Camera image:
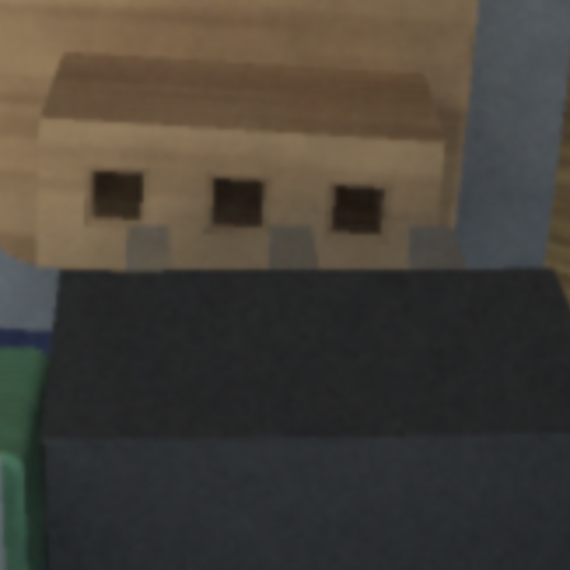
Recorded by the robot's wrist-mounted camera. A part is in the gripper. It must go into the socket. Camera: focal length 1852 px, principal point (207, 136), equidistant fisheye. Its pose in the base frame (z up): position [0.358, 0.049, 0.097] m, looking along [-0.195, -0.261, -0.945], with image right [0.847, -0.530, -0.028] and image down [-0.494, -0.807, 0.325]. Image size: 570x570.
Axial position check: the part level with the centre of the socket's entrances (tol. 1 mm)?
No
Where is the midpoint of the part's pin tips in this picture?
(289, 245)
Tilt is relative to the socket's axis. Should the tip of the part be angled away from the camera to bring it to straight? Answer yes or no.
yes
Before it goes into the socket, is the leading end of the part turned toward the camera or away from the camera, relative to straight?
toward
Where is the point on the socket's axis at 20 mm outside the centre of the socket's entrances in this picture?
(234, 286)
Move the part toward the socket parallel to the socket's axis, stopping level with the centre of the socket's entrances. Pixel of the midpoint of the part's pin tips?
(286, 145)
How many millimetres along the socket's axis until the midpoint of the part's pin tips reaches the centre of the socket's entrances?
26 mm
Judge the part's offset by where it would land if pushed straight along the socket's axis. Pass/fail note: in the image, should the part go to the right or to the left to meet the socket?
To the left
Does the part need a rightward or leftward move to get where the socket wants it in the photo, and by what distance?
Leftward, 5 mm
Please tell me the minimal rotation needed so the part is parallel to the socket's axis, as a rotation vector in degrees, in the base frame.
[-3, -2, 0]
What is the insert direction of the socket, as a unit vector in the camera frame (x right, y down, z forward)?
[0.03, -0.32, 0.95]
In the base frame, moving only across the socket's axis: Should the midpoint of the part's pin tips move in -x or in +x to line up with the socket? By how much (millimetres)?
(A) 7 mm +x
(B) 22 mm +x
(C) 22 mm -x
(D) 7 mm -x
D
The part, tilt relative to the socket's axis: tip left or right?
Left
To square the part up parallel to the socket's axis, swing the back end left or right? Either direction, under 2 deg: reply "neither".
Left
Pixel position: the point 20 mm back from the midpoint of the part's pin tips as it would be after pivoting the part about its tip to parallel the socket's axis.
(293, 346)
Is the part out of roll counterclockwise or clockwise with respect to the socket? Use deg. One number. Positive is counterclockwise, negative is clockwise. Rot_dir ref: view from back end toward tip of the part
3
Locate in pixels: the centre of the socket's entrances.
(237, 205)
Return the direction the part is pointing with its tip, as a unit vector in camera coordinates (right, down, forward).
[-0.02, -0.35, 0.94]
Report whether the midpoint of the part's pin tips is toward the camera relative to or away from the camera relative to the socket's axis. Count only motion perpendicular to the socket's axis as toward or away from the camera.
Toward
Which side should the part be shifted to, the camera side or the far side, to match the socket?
The far side, 6 mm.
